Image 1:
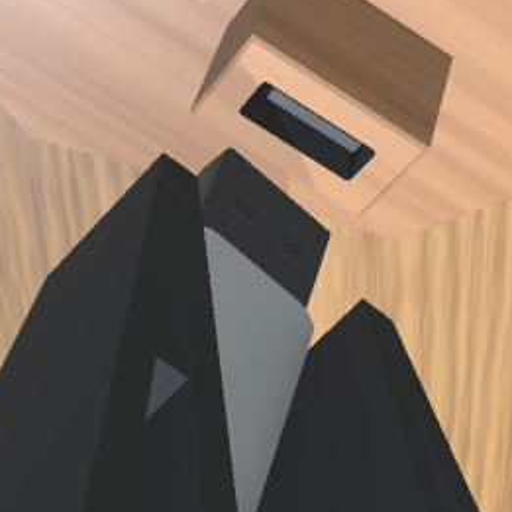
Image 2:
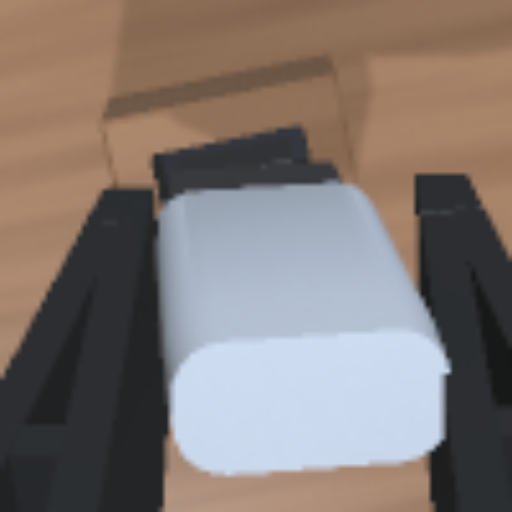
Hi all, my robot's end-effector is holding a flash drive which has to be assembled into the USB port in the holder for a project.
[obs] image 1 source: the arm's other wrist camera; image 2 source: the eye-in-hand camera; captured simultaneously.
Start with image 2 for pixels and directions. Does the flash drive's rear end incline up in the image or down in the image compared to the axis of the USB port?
Down
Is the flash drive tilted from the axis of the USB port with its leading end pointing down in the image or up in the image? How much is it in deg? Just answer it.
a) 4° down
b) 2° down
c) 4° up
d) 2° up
c
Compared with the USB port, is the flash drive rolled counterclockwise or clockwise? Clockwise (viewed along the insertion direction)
Clockwise
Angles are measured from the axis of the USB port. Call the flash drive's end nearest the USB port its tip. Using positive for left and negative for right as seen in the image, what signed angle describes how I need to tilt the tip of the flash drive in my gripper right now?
-3°
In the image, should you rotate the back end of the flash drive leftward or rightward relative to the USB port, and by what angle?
Leftward, 3°
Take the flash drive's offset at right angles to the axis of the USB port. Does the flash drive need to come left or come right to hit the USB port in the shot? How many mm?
Left, 1.6 mm
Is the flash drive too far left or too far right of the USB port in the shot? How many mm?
Right, 1.6 mm
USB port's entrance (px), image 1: (307, 132)
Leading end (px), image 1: (265, 201)
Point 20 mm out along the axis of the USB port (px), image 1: (255, 282)
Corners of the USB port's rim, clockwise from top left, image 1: (264, 80), (377, 152), (348, 182), (237, 112)
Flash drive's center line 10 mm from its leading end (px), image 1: (237, 273)
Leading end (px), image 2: (254, 194)
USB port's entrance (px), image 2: (232, 169)
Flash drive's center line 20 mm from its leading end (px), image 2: (276, 272)
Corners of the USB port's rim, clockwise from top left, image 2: (149, 155), (303, 123), (315, 184), (162, 215)
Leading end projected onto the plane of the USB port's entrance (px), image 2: (252, 168)
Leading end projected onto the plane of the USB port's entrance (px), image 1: (294, 121)
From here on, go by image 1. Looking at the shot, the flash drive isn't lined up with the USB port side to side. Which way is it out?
Left
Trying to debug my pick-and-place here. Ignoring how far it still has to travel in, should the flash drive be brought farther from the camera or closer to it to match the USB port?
Farther
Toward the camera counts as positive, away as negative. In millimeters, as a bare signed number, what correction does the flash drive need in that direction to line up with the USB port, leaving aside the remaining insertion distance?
-0.7
